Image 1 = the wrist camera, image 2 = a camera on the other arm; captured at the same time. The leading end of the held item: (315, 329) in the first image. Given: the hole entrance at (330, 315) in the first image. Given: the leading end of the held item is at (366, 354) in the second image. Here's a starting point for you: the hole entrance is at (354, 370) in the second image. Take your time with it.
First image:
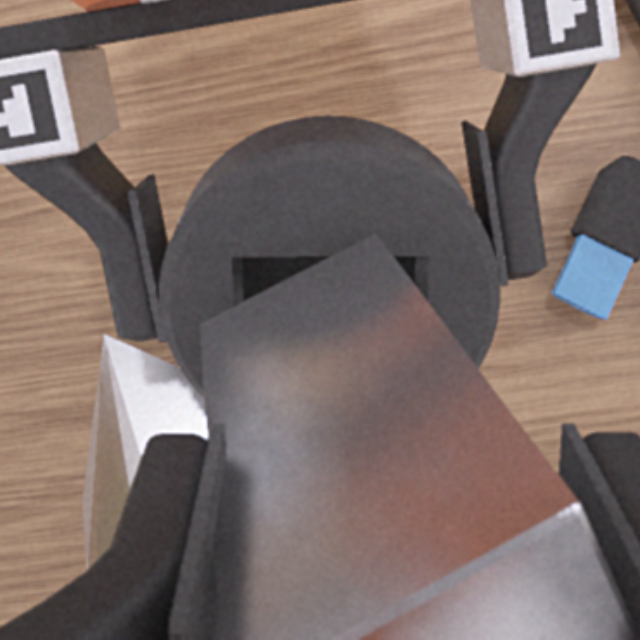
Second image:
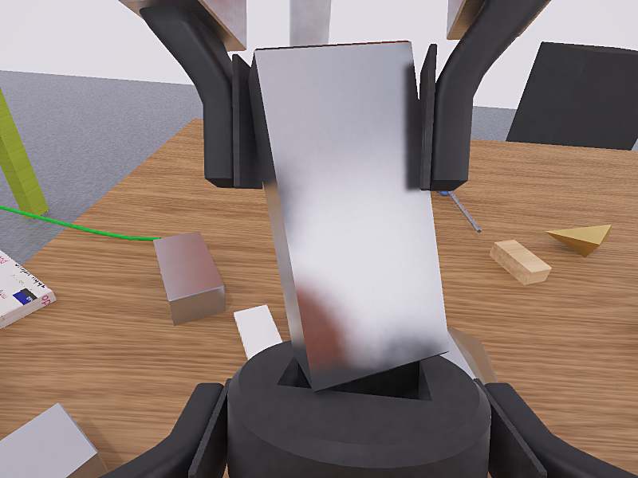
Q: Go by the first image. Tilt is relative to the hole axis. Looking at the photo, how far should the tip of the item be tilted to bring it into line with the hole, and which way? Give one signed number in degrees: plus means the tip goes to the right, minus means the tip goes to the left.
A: 10°

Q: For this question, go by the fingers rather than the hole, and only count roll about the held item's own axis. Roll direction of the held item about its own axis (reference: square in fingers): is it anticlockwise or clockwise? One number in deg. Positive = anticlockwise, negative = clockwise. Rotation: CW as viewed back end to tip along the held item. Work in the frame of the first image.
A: 25

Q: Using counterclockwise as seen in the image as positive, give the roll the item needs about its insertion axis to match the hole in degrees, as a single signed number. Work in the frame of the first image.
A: -25

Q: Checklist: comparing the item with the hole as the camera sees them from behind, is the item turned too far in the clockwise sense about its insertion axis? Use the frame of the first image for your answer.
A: No

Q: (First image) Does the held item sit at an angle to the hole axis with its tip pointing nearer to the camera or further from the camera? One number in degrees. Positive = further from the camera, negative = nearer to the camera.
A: 5

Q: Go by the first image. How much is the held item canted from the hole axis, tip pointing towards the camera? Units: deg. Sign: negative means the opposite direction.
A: -5
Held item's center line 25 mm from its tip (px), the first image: (346, 411)
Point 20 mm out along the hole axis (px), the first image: (332, 385)
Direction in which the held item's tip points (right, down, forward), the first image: [-0.17, -0.19, 0.97]
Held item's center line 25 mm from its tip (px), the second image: (350, 253)
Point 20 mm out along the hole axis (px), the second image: (357, 290)
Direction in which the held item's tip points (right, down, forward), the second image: [0.16, 0.98, 0.12]
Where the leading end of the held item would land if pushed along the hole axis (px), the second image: (365, 371)
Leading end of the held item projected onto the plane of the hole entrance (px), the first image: (315, 316)
